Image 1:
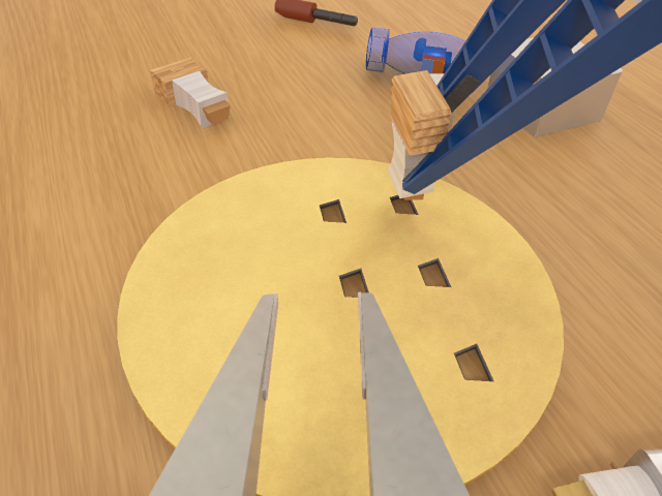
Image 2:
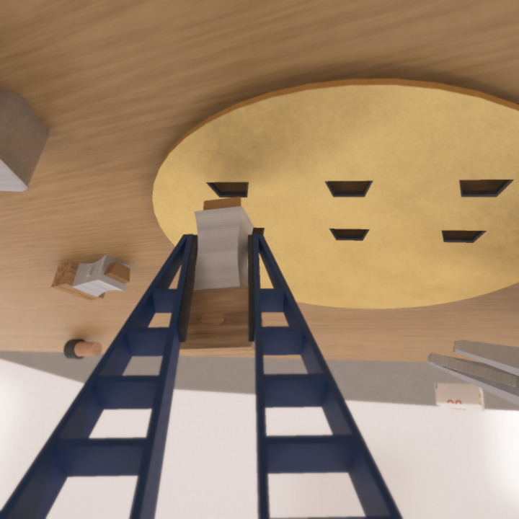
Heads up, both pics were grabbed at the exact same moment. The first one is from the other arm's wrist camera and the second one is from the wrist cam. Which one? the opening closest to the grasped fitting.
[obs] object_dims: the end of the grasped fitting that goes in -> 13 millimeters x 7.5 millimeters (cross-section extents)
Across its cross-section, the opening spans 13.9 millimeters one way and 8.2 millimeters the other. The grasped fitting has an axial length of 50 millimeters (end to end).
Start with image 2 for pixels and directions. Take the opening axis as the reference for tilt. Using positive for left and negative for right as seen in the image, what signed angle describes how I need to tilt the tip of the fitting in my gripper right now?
-7°
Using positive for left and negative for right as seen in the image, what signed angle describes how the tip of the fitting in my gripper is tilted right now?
7°
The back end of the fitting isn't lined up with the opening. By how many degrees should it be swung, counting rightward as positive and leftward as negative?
-7°
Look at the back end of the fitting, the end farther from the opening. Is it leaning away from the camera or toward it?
Away
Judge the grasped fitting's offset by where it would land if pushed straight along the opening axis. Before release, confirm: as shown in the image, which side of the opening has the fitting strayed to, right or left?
Left
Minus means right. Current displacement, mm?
0.7 mm
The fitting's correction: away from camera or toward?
Away from the camera.
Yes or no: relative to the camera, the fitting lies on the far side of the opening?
No
